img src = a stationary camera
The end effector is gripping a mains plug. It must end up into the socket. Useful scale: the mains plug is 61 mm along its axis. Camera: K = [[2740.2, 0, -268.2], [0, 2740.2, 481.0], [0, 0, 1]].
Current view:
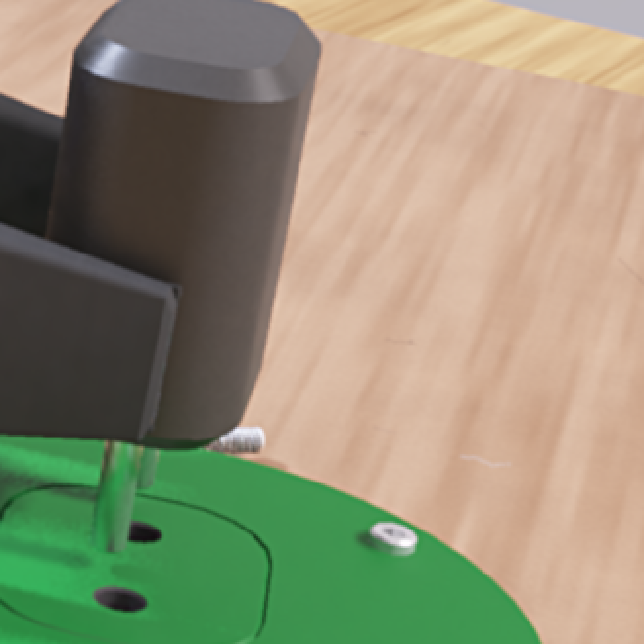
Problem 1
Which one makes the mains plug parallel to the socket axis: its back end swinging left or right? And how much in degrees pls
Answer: right, 1°
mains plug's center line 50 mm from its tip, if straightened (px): (196, 118)
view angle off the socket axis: 64°
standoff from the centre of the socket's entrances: 2.5 mm
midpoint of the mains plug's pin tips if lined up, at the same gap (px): (132, 545)
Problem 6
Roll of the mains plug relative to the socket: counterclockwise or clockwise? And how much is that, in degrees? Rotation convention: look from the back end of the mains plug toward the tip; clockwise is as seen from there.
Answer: clockwise, 4°
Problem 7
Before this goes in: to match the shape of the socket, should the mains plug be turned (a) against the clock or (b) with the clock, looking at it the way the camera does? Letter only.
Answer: a
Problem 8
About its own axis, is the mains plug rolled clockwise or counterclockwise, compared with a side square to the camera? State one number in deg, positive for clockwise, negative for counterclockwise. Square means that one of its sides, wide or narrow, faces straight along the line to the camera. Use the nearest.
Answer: +6
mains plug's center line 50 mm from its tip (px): (188, 118)
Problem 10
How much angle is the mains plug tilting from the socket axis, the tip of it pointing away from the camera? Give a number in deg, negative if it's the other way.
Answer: +1
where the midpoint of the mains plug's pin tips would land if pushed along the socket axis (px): (117, 533)
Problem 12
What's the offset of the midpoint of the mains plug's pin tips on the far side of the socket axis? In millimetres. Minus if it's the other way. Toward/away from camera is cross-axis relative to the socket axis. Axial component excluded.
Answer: +7.9
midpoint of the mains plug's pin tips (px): (121, 514)
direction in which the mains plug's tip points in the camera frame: [-0.09, 0.90, 0.43]
